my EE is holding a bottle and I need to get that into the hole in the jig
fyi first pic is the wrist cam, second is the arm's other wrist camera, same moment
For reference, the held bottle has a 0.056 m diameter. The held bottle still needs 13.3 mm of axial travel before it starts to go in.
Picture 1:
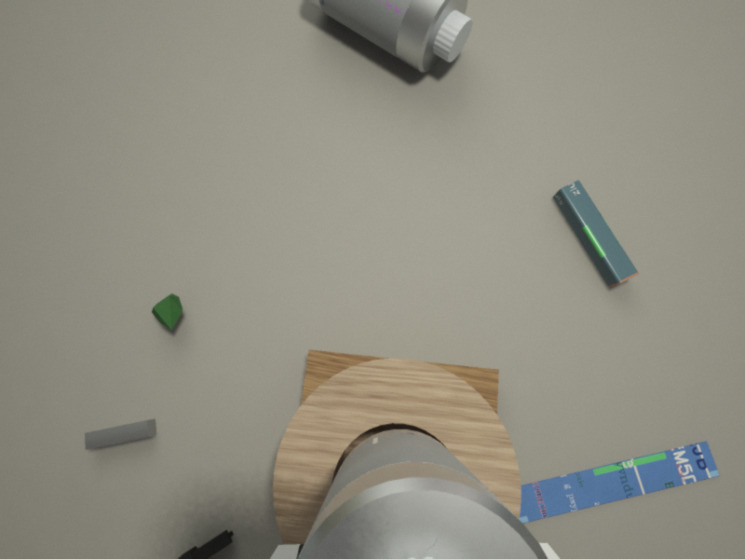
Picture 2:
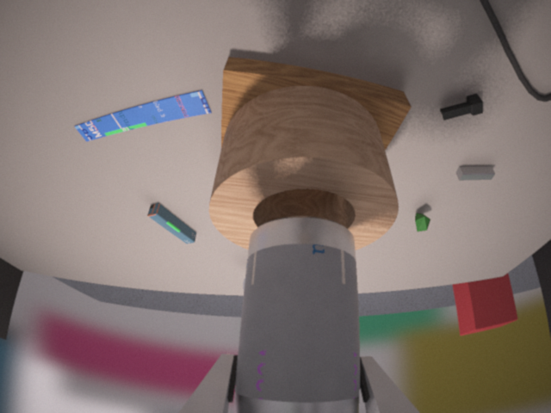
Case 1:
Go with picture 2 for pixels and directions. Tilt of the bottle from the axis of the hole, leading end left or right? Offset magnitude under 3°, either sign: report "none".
none

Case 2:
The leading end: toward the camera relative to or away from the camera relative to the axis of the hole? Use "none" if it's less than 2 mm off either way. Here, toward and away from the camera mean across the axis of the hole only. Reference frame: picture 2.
none

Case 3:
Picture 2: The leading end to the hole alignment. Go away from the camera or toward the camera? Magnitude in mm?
0 mm

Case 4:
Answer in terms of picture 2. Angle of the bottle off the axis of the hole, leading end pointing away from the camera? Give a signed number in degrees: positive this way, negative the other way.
-1
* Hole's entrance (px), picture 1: [397, 492]
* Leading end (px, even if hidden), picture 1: [400, 501]
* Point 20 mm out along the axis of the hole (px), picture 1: [398, 505]
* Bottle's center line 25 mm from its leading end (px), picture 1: [404, 519]
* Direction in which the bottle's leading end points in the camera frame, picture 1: [0.02, 0.23, 0.97]
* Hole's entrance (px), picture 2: [304, 219]
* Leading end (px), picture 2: [302, 240]
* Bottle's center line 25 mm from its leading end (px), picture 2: [301, 285]
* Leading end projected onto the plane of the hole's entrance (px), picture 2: [301, 219]
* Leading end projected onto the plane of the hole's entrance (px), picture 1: [399, 492]
